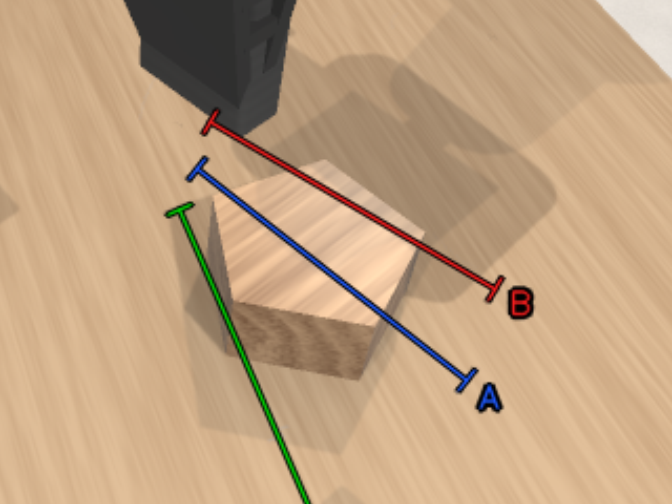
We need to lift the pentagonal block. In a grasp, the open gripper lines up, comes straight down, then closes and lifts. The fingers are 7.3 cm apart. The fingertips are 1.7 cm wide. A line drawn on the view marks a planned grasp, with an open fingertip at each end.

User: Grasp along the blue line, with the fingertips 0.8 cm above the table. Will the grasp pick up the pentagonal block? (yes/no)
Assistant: yes
